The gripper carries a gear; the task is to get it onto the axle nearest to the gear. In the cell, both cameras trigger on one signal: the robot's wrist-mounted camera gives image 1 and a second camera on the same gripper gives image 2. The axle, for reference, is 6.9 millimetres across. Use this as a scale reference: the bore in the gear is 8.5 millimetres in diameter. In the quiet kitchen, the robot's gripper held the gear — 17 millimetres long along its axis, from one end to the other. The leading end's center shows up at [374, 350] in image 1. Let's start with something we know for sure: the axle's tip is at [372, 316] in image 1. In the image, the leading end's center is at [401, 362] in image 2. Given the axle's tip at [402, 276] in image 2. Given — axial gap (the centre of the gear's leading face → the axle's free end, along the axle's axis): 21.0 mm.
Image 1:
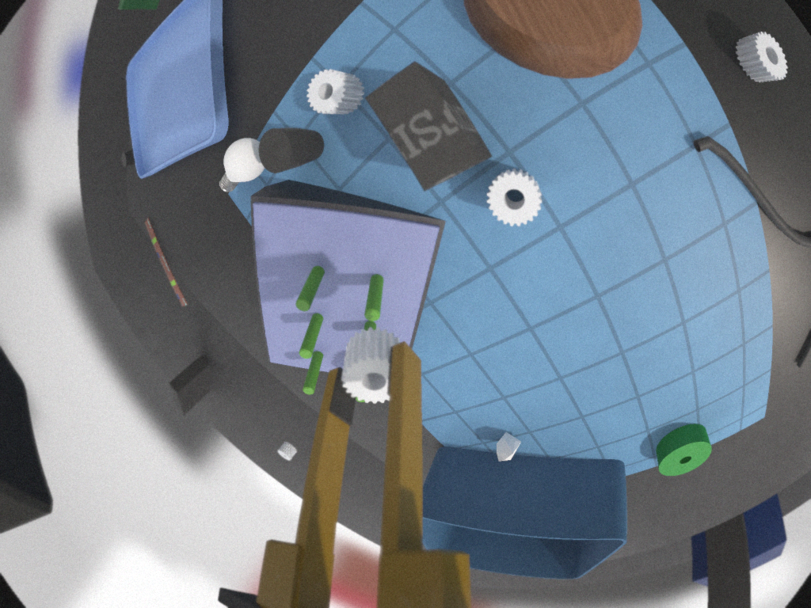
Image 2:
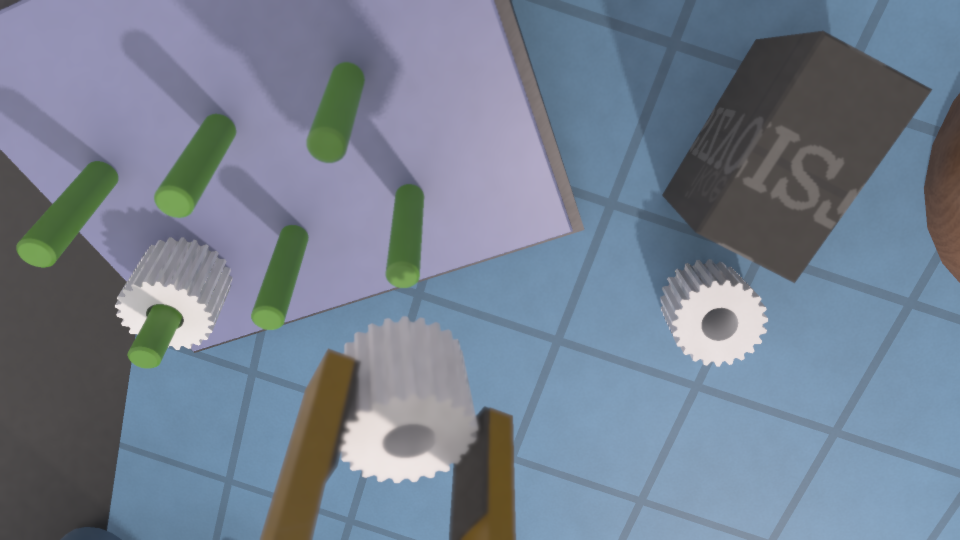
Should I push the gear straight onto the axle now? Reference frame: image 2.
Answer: No. Swing the gear's rear end 7.3° to the left, pivoting on its leading end. Move the gear 1 mm to the left and 2 mm toward the viewer. Then push it straight on.
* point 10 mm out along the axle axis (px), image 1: [370, 331]
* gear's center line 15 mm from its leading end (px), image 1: [374, 377]
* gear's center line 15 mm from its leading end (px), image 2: [408, 430]
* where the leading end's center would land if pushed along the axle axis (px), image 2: [407, 286]
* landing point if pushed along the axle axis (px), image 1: [378, 317]
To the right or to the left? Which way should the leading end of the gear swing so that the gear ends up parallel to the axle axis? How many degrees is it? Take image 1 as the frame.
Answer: right, 2.3°
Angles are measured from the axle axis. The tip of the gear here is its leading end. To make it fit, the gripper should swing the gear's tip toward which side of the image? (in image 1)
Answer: Right
